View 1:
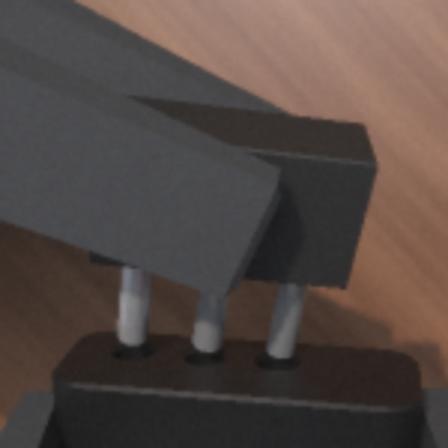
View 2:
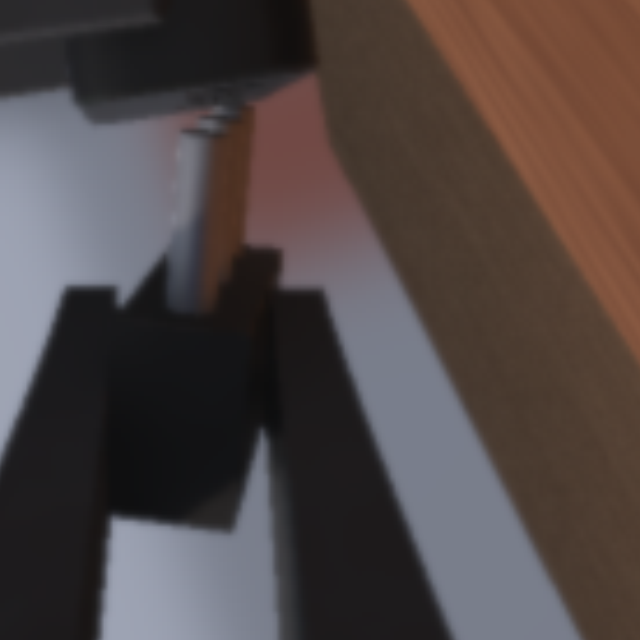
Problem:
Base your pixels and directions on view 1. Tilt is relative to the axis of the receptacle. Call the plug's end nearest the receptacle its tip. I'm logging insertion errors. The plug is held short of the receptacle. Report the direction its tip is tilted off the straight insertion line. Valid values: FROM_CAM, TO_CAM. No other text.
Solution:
FROM_CAM

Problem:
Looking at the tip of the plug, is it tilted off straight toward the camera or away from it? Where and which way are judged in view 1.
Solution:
Away

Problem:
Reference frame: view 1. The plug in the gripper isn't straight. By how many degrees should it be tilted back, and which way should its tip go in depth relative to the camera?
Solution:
14°, tip toward the camera

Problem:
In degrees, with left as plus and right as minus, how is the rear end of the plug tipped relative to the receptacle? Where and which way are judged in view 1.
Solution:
-7°

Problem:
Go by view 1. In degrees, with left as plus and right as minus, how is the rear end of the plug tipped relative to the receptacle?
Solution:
-7°

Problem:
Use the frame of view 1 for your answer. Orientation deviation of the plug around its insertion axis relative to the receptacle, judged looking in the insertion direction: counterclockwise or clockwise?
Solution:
counterclockwise

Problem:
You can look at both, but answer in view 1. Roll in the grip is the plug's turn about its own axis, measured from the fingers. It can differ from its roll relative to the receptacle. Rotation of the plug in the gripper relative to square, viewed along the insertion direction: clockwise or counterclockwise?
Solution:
Counterclockwise

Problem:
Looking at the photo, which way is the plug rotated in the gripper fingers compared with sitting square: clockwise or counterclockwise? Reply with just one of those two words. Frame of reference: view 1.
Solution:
counterclockwise

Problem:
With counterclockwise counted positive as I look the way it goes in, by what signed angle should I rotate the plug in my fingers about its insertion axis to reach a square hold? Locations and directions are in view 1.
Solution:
-8°
